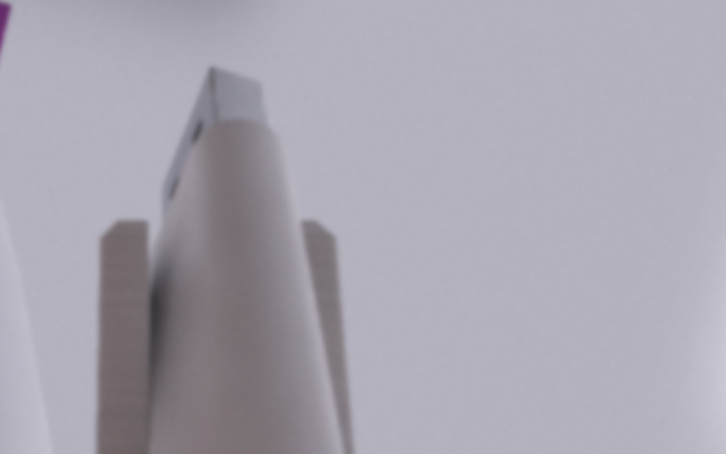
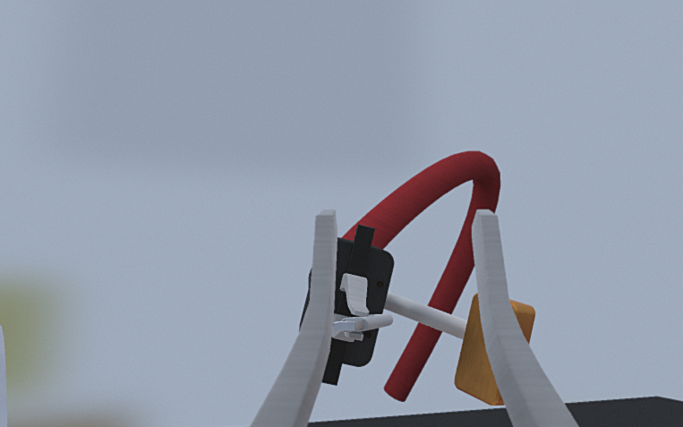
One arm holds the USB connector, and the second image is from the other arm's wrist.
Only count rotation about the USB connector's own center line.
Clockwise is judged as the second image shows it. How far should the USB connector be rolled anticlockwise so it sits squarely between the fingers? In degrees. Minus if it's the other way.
-19
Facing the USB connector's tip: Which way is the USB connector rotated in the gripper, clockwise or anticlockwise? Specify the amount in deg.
anticlockwise, 19°
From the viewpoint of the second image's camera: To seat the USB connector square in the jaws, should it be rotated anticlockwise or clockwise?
clockwise
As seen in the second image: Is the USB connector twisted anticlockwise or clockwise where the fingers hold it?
anticlockwise
